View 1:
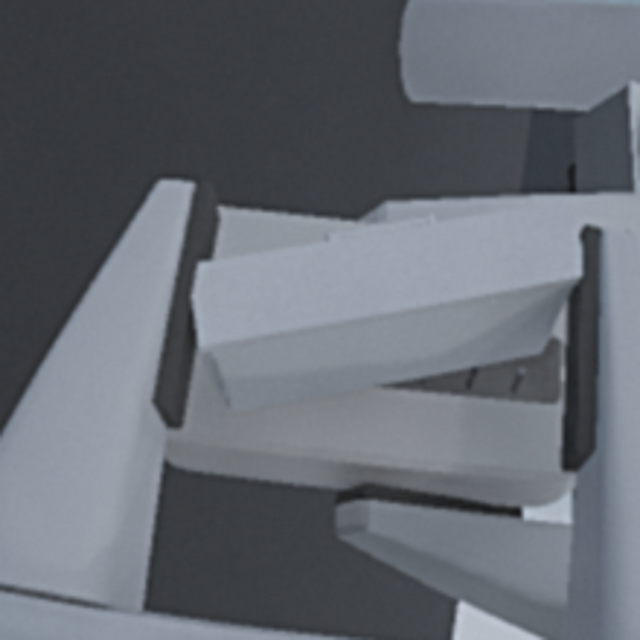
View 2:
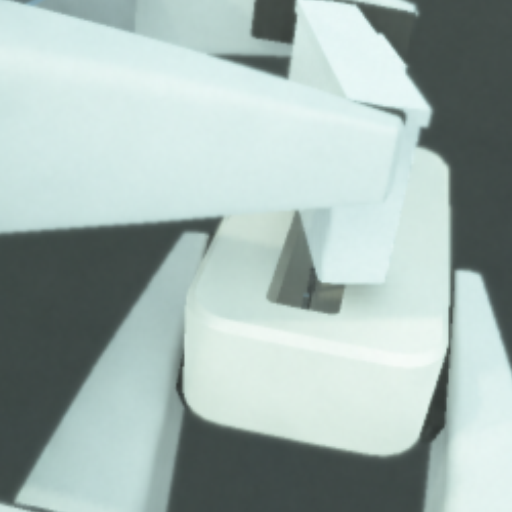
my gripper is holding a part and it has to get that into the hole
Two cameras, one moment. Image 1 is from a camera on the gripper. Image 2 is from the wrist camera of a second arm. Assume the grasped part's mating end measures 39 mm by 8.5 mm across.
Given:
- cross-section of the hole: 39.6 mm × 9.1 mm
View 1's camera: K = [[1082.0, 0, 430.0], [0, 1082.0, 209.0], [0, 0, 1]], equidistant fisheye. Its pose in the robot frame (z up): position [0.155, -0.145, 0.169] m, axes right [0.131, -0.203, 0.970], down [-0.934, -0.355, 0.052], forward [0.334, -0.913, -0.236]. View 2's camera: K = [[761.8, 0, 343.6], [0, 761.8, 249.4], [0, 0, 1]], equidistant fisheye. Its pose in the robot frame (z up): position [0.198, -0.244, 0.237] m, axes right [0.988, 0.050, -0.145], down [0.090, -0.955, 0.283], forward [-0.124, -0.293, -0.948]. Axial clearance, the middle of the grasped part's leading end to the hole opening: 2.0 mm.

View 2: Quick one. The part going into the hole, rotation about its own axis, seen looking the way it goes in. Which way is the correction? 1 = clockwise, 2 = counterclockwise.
1

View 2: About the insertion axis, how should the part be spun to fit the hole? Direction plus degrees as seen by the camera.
CW 18°

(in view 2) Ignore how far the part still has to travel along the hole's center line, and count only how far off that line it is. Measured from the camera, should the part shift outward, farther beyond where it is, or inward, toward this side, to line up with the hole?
Inward

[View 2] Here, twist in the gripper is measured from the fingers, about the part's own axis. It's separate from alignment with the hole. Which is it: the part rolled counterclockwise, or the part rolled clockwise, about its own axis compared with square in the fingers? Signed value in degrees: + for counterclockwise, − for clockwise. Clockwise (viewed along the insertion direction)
18
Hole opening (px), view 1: (404, 355)
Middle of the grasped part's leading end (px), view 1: (382, 351)
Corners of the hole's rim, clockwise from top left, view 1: (251, 303), (563, 337), (560, 405), (240, 371)
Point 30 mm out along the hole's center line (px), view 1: (420, 252)
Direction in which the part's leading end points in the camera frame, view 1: [-0.07, 0.47, 0.88]
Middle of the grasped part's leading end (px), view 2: (325, 202)
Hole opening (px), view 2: (324, 224)
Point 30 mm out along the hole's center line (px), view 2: (359, 19)
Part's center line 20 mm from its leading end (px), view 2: (347, 71)
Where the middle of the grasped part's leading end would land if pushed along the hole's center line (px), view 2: (323, 214)
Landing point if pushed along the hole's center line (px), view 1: (381, 357)
